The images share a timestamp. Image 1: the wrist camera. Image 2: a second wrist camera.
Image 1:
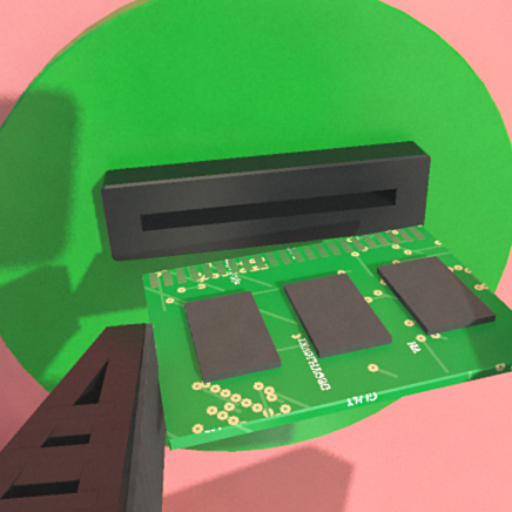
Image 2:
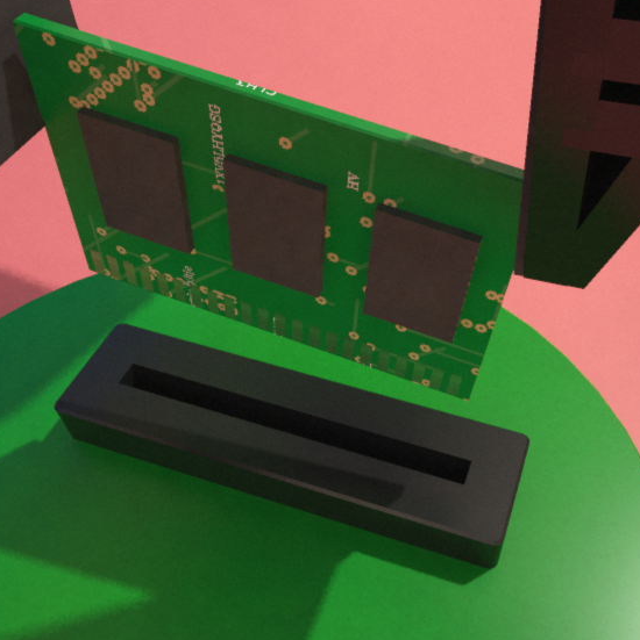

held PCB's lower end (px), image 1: [287, 252]
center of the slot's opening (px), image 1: [270, 209]
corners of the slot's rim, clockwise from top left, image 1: [139, 214], [396, 188], [395, 205], [142, 231]
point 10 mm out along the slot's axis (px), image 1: [280, 238]
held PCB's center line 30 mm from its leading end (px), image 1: [373, 397]
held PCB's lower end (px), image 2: [277, 329]
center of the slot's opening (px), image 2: [288, 420]
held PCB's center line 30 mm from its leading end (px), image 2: [271, 99]
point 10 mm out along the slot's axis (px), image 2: [279, 373]
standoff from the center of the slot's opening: 16.3 mm
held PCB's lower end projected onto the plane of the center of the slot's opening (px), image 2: [292, 412]
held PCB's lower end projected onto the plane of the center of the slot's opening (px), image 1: [269, 203]
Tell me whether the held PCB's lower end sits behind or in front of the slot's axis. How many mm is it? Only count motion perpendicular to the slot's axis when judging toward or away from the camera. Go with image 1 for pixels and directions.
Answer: in front, 1.3 mm
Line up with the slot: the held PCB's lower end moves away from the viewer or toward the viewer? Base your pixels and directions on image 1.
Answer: away
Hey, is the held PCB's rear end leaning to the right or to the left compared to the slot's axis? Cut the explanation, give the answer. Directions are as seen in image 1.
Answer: right
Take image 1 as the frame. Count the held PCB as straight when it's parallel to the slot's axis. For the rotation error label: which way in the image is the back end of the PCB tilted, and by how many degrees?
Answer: Right, 7°
